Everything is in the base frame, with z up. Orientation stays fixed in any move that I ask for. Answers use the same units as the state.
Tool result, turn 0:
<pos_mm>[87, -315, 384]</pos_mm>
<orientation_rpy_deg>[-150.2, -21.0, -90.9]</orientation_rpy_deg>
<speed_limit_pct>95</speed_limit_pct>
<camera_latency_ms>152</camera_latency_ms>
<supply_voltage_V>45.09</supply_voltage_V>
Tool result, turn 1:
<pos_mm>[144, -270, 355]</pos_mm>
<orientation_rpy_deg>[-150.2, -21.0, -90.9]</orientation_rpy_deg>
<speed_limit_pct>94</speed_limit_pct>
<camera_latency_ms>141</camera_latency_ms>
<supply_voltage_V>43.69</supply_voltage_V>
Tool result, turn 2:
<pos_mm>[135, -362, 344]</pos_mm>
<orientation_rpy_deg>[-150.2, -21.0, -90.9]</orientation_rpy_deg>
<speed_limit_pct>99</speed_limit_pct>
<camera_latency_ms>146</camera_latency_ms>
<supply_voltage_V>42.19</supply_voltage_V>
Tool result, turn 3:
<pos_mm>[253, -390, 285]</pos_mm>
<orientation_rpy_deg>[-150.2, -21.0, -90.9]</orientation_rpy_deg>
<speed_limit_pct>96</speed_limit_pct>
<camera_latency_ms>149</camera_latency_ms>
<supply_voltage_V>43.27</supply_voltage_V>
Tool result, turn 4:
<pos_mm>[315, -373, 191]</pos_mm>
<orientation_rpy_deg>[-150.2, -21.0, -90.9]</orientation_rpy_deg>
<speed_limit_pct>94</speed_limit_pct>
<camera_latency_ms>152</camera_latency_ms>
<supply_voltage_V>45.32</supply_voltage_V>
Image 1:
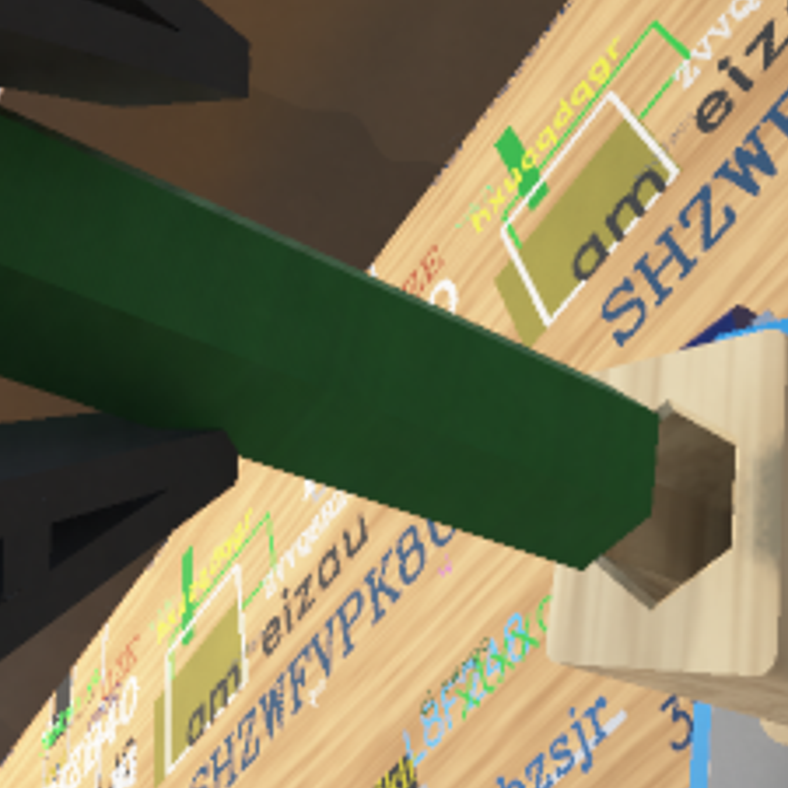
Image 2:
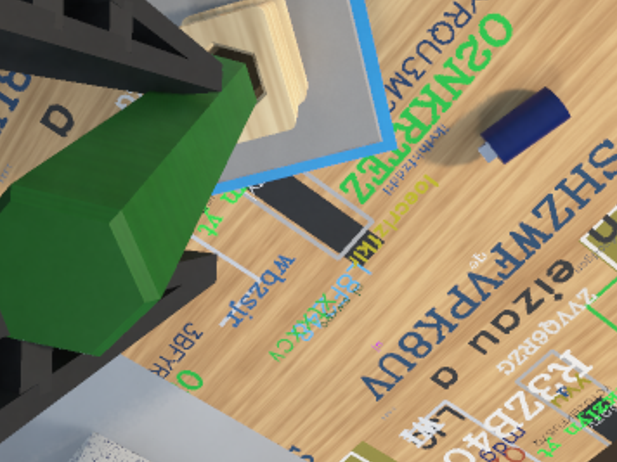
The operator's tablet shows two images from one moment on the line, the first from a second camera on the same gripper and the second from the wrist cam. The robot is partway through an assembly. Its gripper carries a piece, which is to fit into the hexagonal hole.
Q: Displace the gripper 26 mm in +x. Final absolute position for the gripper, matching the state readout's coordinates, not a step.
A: [341, -373, 191]
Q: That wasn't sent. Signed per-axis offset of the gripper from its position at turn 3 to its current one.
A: [62, 17, -94]
